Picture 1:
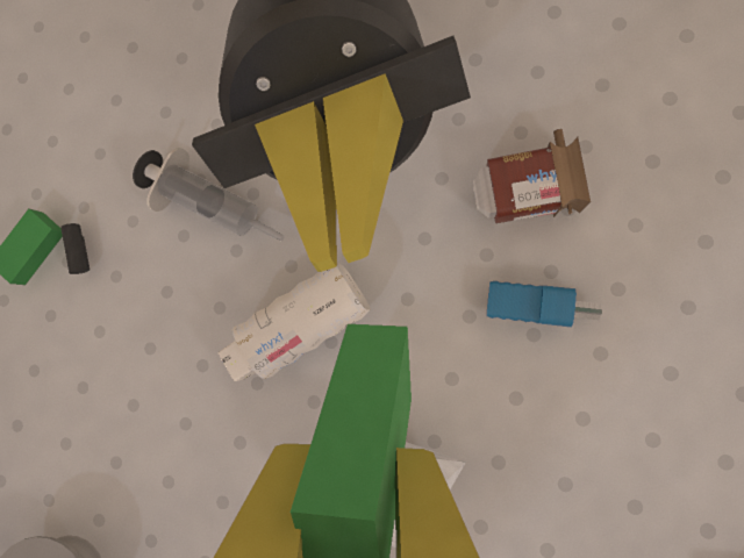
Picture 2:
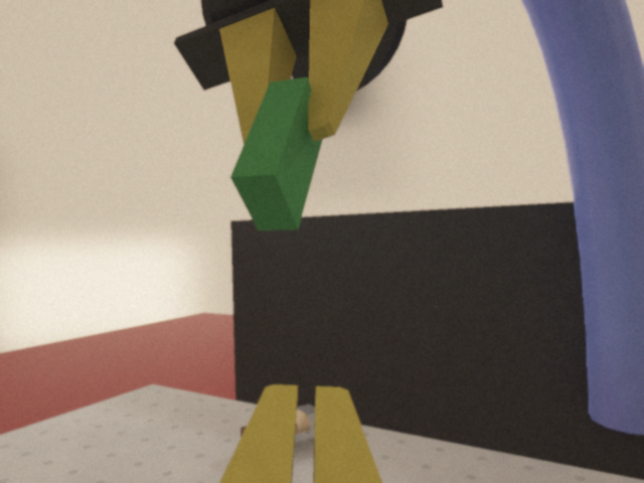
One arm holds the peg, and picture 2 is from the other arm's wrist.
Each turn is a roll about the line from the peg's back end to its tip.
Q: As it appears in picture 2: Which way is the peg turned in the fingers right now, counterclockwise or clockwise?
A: Clockwise
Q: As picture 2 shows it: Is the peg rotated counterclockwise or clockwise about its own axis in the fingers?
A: Clockwise
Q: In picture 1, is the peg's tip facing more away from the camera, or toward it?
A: Away
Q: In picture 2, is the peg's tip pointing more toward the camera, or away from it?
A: Toward
